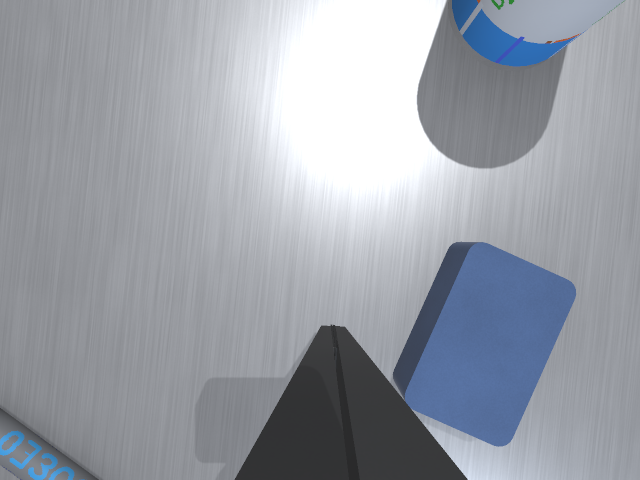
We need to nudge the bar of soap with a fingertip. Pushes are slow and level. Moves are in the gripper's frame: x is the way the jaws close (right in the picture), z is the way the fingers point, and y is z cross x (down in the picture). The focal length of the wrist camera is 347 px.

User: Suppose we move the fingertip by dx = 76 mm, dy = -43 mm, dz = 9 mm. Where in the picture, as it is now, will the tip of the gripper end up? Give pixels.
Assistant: [495, 250]

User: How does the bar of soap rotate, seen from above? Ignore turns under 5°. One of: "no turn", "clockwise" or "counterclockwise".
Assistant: clockwise
